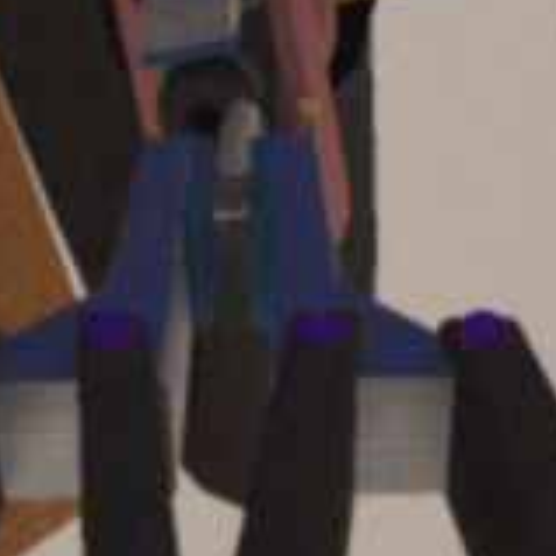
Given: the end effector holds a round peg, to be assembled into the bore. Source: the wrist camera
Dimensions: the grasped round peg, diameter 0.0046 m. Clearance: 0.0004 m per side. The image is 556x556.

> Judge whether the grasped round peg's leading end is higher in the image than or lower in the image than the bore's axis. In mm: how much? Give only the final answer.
higher, 4.1 mm
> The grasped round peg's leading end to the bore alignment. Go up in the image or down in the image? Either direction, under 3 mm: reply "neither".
down
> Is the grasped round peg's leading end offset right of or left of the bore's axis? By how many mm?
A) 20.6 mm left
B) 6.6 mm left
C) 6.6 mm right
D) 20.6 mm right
C
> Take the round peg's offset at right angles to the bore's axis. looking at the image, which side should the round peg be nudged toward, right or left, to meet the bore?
left
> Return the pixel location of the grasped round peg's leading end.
(242,115)
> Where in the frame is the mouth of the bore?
(204,119)
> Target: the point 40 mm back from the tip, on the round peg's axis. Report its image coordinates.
(231,183)
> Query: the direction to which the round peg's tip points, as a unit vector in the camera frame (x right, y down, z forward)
[-0.01, -0.24, 0.97]
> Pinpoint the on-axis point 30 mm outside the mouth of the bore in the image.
(191,164)
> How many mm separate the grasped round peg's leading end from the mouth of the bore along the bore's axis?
Can't tell exactly from nearly end-on: probably 13 to 36 mm. A look from the side would help.
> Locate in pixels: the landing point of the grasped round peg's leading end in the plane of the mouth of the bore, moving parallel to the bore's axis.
(246,94)
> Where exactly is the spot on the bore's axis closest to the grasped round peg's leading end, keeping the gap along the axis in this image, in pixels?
(197,142)
